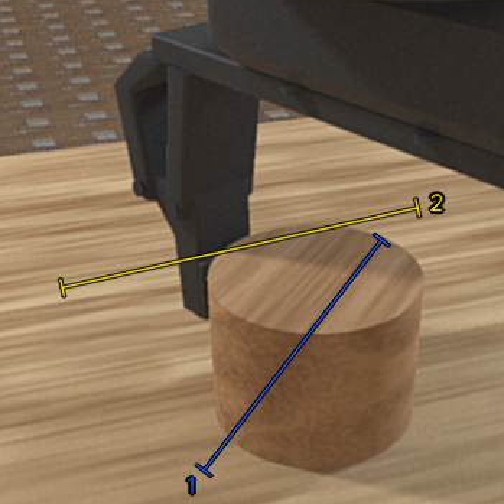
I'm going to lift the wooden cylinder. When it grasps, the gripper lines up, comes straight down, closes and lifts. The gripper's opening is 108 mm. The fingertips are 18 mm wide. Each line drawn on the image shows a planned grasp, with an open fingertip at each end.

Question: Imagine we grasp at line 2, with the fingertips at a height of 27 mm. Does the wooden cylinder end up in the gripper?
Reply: No
